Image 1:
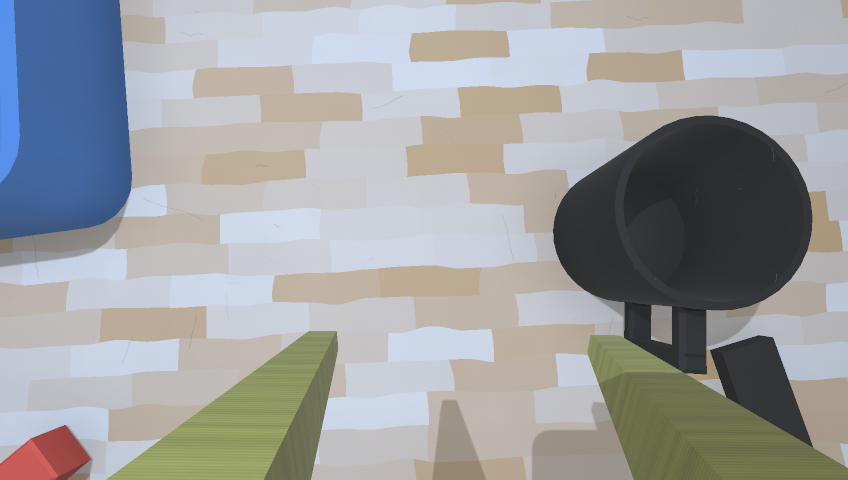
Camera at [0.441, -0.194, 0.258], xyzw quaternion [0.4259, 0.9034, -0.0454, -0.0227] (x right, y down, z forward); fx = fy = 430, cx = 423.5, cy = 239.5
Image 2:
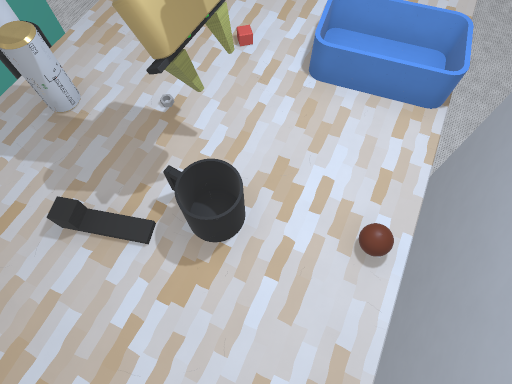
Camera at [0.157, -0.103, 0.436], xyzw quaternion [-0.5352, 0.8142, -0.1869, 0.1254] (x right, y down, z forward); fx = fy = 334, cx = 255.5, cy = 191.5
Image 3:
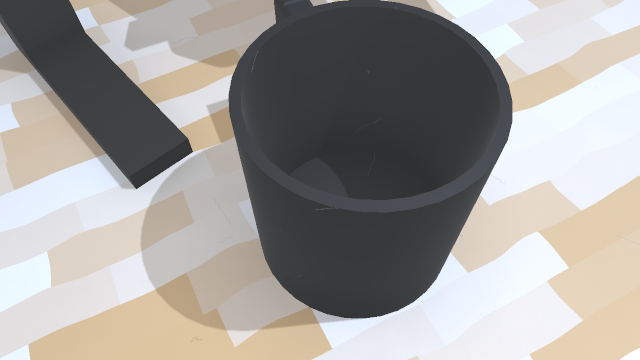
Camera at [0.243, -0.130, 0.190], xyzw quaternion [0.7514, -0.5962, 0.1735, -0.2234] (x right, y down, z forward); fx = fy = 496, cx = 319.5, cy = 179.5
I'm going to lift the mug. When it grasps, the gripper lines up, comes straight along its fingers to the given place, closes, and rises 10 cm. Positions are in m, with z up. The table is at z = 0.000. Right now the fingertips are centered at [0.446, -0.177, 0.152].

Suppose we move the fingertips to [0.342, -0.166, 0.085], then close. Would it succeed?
No.

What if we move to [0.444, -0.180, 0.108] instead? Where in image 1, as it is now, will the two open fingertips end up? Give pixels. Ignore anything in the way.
[361, 313] and [538, 316]

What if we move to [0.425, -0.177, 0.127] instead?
[397, 276] and [598, 279]

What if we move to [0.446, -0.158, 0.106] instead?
[405, 357] and [581, 360]

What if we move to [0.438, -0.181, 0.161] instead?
[338, 306] and [611, 310]
